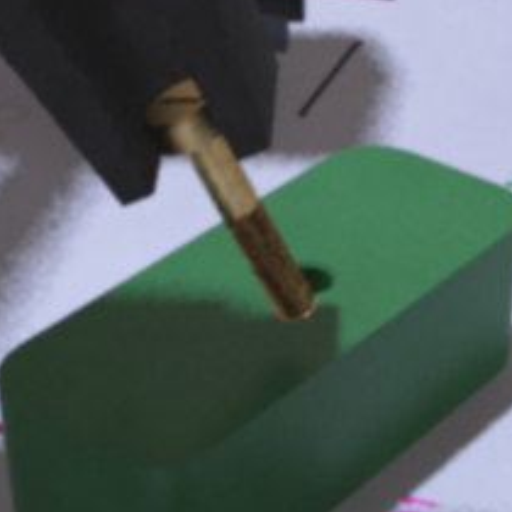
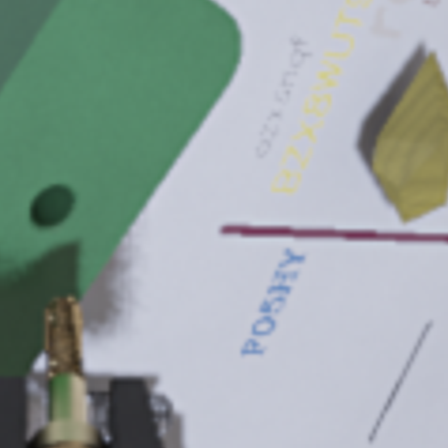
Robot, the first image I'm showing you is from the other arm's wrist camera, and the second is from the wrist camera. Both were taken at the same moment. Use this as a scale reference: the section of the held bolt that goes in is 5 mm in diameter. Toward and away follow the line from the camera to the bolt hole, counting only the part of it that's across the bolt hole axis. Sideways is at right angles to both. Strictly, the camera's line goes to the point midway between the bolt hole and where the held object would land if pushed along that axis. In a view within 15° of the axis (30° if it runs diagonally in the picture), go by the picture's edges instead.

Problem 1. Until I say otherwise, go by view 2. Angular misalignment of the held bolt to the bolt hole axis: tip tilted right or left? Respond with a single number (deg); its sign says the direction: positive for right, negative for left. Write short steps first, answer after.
Tip at (63, 311)
20 mm back along its center line: (66, 414)
If it were straight, that would be at (134, 401)
The difference has a component of 60.5 px left
At about 8.18 px/mm, that's 60.5 / 8.18 = 7.4 mm
Its rear end leans asin(7.4 / 20) = 22° that way, so its tip points right
Answer: +22
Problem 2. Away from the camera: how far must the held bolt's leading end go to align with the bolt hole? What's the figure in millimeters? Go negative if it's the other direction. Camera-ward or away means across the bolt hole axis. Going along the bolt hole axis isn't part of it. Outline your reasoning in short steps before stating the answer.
View 2: tip at (63, 311), bolt hole at (53, 208)
View 1: tip at (297, 309), bolt hole at (306, 277)
Let g be the gap along the axis, d the offset away from view 2's camera, and s the offset to the right in view 2
s ≈ -7.7 mm
In view 2 it looks 11.2 mm out along the axis: 0.65 g + 0.76 d + 0.03 s = 11.2
In view 1 it looks -3.7 mm out along the axis: 0.84 g - 0.47 d + 0.27 s = -3.7
Solving: g = 4.4 mm, d = 11.3 mm
Answer: -11.3
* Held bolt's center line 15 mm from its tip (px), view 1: (240, 207)
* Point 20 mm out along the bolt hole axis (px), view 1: (308, 133)
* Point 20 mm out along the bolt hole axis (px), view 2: (126, 291)
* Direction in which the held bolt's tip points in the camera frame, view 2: [0.00, -0.58, 0.82]
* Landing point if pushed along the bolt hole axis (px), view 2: (49, 293)
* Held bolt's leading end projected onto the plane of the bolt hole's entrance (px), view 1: (297, 341)
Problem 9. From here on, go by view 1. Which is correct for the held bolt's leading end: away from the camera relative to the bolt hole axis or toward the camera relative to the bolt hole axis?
Toward
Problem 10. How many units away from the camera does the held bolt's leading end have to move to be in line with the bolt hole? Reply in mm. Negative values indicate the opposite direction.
+13.6
